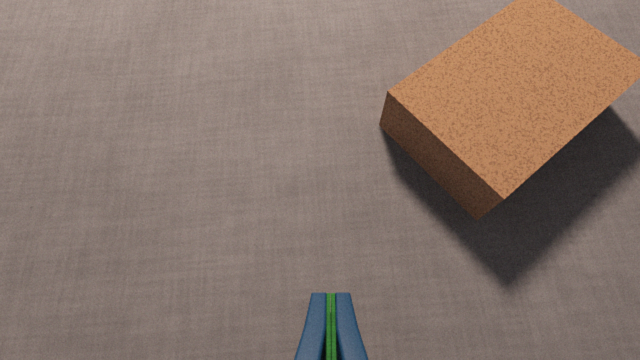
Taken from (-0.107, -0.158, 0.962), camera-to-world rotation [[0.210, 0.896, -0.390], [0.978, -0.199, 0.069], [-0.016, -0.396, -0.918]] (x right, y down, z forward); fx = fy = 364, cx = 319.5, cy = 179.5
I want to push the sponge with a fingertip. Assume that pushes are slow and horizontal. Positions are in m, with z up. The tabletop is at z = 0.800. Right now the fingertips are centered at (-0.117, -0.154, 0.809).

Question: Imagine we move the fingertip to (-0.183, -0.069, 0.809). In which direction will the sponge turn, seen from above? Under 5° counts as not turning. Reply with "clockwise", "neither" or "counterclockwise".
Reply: neither

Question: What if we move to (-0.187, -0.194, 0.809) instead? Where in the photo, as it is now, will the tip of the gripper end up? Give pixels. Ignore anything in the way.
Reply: (212, 171)

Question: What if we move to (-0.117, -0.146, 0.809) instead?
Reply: (350, 303)

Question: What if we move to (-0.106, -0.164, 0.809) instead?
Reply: (312, 343)
